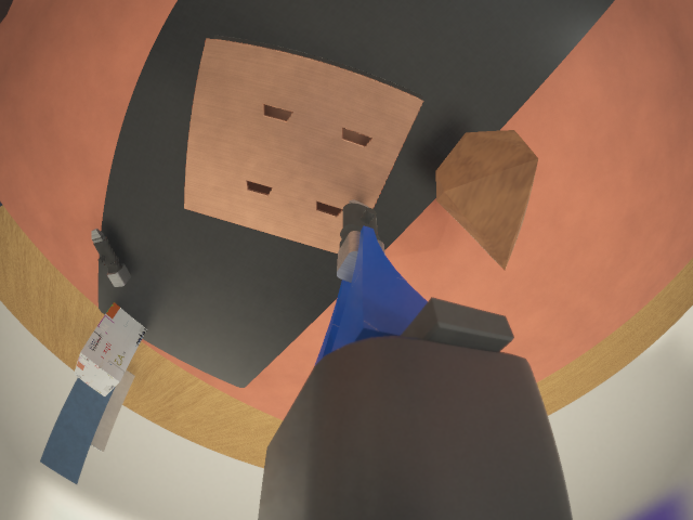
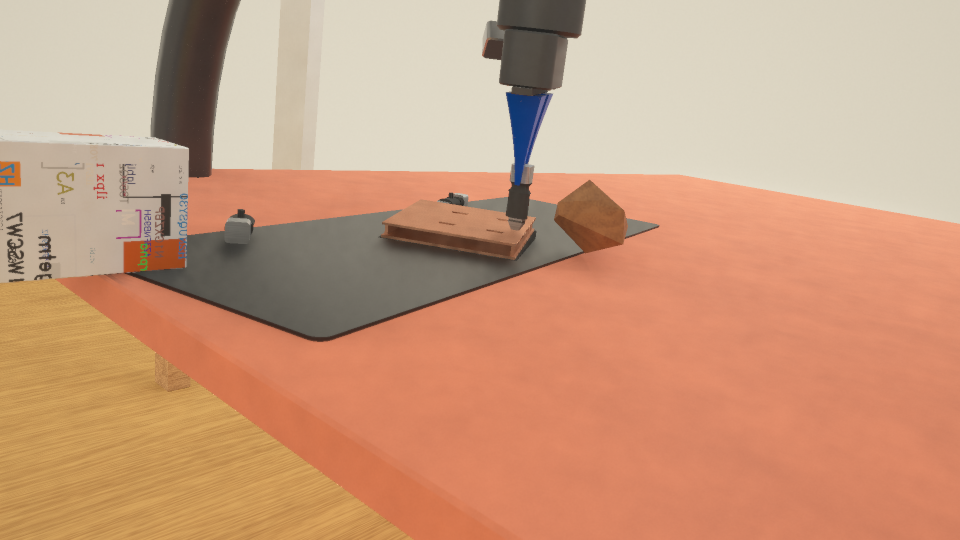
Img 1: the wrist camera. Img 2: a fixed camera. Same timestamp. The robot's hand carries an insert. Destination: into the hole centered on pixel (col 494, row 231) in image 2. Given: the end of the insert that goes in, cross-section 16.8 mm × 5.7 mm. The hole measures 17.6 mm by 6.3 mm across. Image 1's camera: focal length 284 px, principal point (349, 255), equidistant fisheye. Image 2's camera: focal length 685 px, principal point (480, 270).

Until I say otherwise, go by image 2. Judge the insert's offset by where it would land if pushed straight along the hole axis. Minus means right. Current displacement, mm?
-18.6 mm
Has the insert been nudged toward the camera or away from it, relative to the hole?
Away from it
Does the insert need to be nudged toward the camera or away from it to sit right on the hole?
Toward it
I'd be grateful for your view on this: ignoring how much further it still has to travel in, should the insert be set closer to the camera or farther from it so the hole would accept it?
closer
